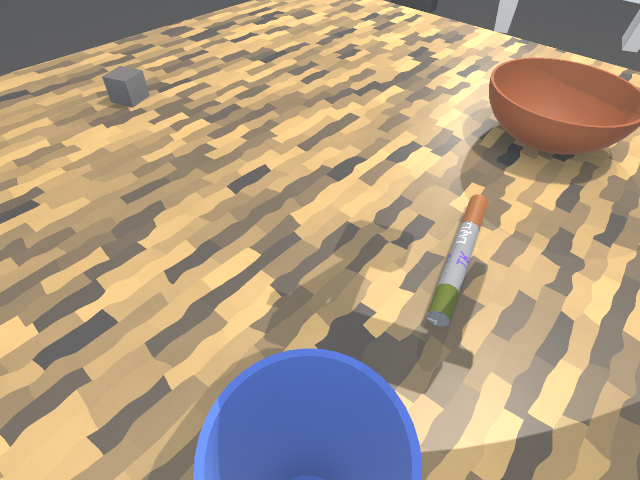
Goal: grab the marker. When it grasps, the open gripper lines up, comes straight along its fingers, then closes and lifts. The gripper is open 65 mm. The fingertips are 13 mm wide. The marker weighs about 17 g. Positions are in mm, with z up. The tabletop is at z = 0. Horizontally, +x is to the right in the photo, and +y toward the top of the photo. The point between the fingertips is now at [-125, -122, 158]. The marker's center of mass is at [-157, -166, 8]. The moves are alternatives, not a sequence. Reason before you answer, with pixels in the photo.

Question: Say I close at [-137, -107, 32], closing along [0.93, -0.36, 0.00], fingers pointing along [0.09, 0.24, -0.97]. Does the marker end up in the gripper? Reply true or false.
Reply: Open fingertips: [438, 174] and [516, 192]
Their height above the table: 32 mm
Way in: clear.
Between the pads: nothing. They close 15 mm short of it.
Answer: false

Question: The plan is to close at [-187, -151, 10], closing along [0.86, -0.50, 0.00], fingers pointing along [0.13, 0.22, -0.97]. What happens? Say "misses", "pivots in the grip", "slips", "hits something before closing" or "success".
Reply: Open fingertips: [385, 222] and [461, 252]
Their height above the table: 10 mm
Way in: a finger hits the marker at [460, 254].
Answer: hits something before closing

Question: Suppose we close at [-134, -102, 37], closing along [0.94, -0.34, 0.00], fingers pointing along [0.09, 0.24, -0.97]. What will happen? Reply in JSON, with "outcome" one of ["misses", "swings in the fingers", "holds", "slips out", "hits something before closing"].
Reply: Open fingertips: [441, 166] and [519, 183]
Their height above the table: 37 mm
Way in: clear.
Between the pads: nothing. They close 20 mm short of it.
Answer: {"outcome": "misses"}

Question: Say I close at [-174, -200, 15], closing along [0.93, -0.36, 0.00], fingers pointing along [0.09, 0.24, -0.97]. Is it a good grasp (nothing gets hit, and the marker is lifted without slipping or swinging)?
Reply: Open fingertips: [409, 266] and [498, 293]
Their height above the table: 15 mm
Way in: clear.
The fingers overlap it by 2 mm from their tips.
They meet a corner or a slope.
That's too steep for friction to hold.
Answer: No
